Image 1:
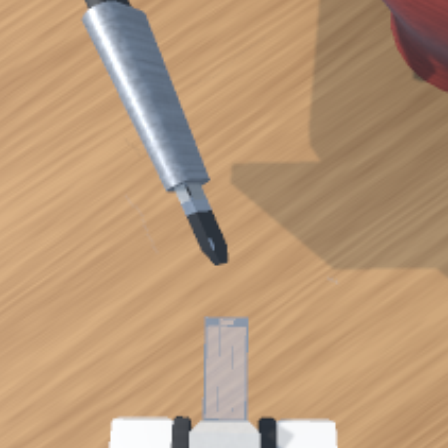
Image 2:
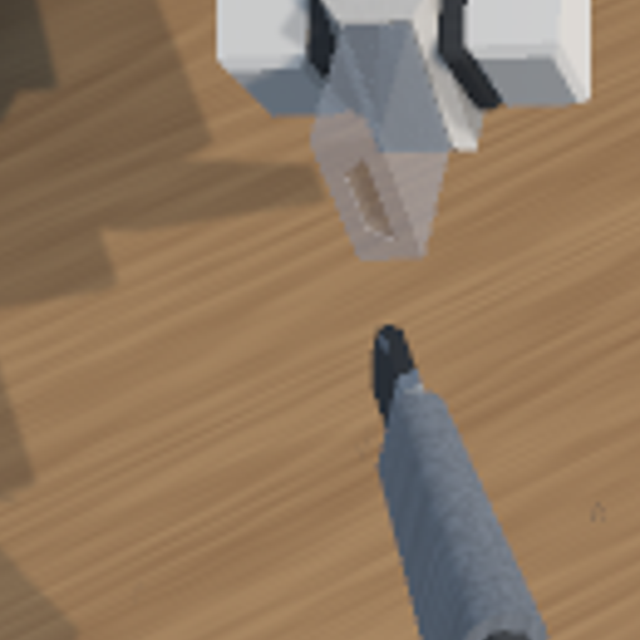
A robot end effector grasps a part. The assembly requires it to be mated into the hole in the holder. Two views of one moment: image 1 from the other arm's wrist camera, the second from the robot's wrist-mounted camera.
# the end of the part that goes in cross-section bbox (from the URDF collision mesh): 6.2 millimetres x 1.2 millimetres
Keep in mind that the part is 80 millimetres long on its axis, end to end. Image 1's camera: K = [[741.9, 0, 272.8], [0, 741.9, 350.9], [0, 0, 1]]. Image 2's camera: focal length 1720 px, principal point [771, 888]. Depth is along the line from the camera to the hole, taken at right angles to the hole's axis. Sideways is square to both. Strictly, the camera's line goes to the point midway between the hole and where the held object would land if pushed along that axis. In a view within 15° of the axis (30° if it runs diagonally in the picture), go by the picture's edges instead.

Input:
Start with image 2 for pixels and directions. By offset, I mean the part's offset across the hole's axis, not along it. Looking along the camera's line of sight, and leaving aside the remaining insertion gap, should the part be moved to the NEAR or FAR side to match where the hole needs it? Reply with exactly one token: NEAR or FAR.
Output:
NEAR

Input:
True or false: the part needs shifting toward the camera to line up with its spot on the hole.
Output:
True

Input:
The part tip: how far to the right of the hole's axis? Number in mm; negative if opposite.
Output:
3.2

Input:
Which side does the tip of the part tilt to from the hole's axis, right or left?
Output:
Left

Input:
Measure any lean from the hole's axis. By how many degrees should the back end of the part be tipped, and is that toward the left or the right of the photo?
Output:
19°, toward the left.

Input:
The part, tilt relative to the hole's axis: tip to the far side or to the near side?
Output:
Far side

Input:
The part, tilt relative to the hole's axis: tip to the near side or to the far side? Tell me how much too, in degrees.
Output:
Far side, 17°

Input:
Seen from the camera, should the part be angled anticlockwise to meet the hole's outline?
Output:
Yes

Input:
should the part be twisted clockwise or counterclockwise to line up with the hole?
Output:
counterclockwise
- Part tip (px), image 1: [222, 263]
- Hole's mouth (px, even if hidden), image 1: [226, 322]
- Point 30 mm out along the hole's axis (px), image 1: [230, 92]
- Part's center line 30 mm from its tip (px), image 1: [131, 56]
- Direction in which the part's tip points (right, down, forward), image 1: [0.40, 0.91, 0.05]
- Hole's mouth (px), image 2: [368, 201]
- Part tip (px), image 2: [378, 343]
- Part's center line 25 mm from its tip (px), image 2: [456, 567]
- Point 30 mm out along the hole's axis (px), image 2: [283, 522]
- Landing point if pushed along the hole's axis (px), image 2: [399, 260]
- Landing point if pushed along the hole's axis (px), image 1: [221, 326]
